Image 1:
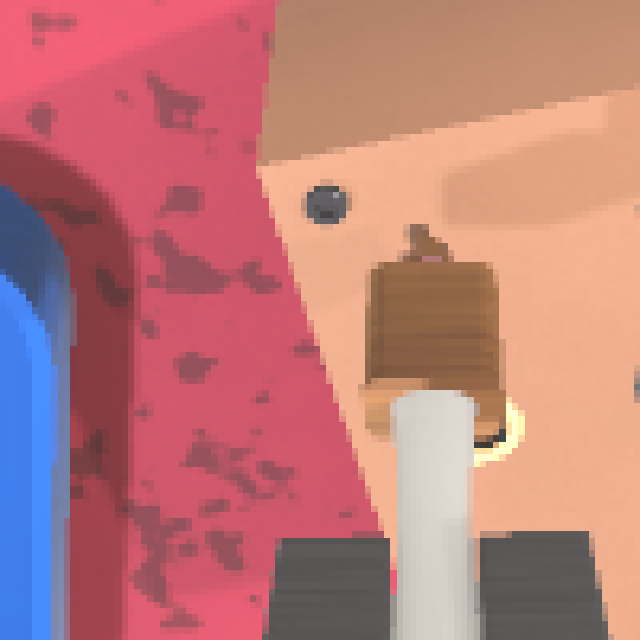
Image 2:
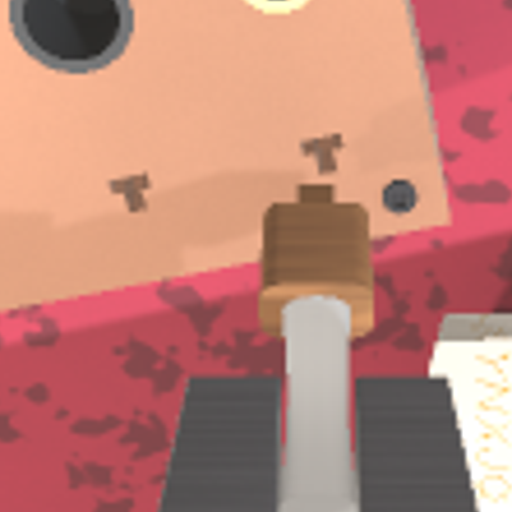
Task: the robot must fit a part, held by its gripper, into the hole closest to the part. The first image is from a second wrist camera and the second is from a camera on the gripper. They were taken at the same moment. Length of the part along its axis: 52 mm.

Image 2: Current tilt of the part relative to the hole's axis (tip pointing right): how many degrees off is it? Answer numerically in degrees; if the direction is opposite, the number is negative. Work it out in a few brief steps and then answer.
Tip at (315, 199)
50 mm back along its center line: (318, 493)
If it were straight, that would be at (316, 487)
The difference has a component of 1.7 px right
At about 11.33 px/mm, that's 1.7 / 11.33 = 0.2 mm
Its rear end leans asin(0.2 / 50) = 0° that way
Answer: 0

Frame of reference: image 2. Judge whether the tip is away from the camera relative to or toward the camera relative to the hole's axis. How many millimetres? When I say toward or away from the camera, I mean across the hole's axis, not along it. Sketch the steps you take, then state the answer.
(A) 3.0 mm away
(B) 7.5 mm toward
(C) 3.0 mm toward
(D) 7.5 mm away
Image 2: tip at (315, 199), hole at (324, 156)
Image 1: tip at (432, 253), hole at (421, 245)
Let g be the gap along the axis, d the offset away from image 2's camera, and s the offset to the right in image 2
s ≈ -1.1 mm
In image 2 it looks 5.2 mm out along the axis: 0.48 g + 0.88 d + 0.01 s = 5.2
In image 1 it looks 0.8 mm out along the axis: 0.59 g - 0.81 d + 0.01 s = 0.8
Solving: g = 5.4 mm, d = 3.0 mm
Answer: A
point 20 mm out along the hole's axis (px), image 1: (422, 376)
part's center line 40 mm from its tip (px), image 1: (435, 553)
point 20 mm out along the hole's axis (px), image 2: (325, 244)
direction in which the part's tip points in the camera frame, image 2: [-0.01, -0.53, 0.85]
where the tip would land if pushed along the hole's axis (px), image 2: (315, 177)
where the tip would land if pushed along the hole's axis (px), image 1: (431, 220)
